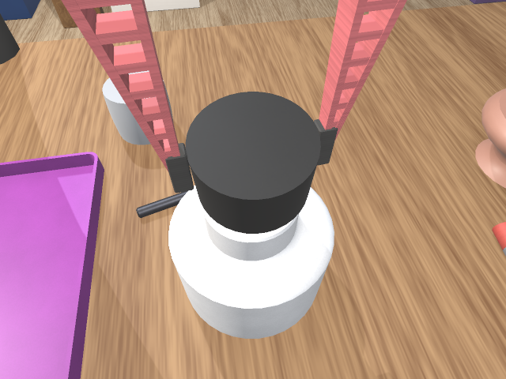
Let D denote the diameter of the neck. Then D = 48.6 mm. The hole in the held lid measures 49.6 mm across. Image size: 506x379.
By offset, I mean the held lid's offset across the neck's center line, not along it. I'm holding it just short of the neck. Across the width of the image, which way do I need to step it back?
To the left.
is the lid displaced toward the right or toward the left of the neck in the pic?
toward the right
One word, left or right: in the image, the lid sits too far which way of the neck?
right
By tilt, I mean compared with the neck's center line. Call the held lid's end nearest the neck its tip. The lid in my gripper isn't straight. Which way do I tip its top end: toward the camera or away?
Away from the camera.
